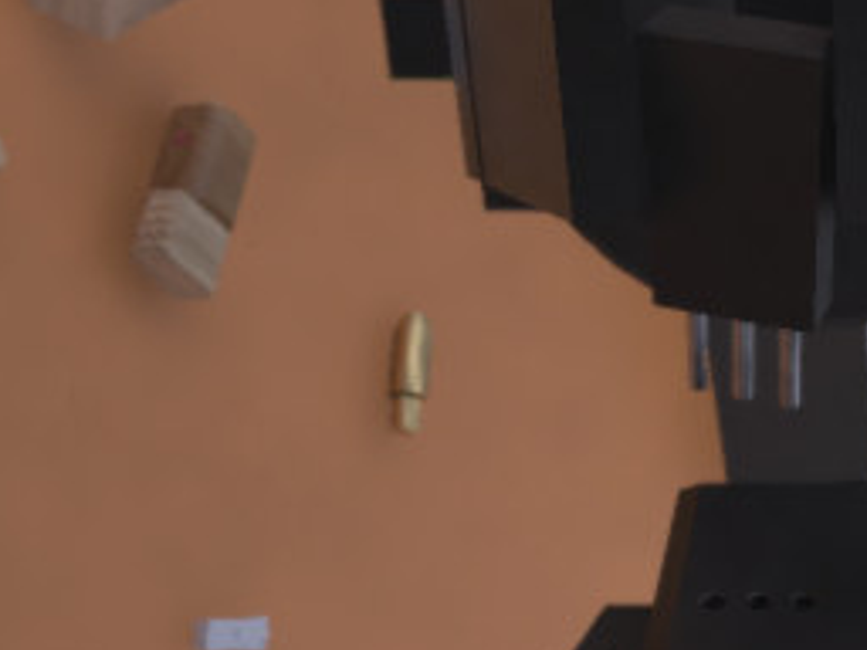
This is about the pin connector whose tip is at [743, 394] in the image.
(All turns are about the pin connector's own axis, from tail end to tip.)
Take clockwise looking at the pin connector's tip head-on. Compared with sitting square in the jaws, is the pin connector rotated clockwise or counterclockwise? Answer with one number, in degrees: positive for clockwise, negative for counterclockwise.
-13.4
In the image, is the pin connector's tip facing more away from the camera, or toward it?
Away
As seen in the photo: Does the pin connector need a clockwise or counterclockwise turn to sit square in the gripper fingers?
Counterclockwise
